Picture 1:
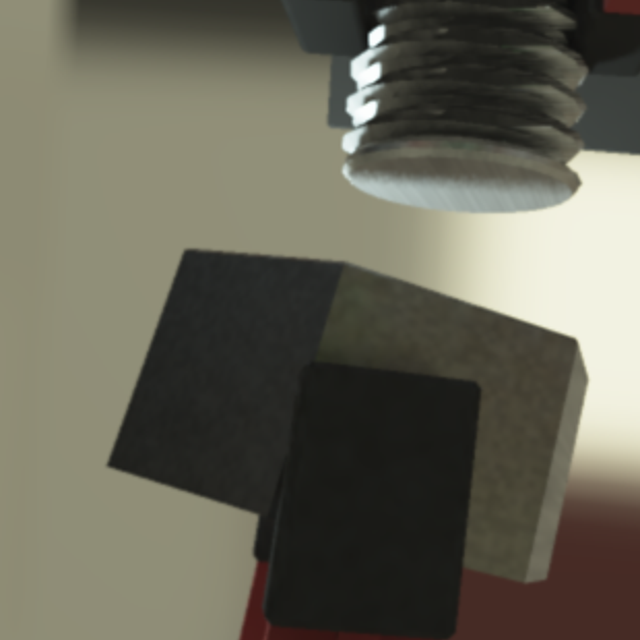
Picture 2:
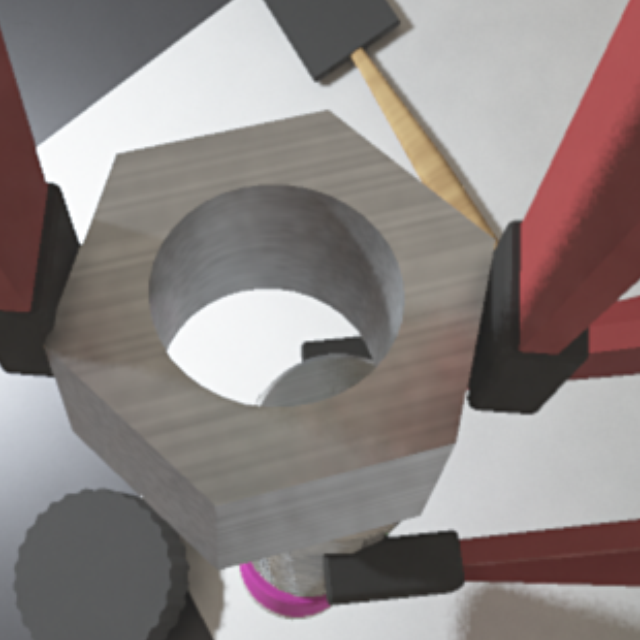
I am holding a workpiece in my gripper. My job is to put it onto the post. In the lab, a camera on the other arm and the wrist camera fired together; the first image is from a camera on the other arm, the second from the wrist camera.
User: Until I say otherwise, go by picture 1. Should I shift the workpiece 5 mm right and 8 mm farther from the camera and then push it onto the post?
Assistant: No. That move goes the wrong way. Swing the workpiece's tail end 10.3° right, pivoting on its leading end. Move the workpiece 5 mm right and 8 mm closer to the camera. Then slide it straight on.
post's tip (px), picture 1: (460, 187)
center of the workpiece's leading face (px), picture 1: (399, 315)
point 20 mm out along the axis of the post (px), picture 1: (442, 400)
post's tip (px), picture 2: (340, 443)
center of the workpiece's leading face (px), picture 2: (269, 383)
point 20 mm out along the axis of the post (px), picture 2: (356, 403)
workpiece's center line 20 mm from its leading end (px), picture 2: (277, 292)
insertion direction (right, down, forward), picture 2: [-0.04, 0.24, 0.97]
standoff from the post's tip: 12 mm
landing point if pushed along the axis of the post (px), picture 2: (268, 409)
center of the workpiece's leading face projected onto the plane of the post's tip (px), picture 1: (410, 202)

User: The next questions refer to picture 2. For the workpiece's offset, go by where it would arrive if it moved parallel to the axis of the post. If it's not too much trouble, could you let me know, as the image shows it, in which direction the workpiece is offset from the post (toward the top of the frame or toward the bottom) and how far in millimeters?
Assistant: Toward the top of the frame, 4 mm

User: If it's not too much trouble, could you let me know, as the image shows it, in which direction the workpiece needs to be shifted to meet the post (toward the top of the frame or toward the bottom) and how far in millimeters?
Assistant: Toward the bottom of the frame, 4 mm
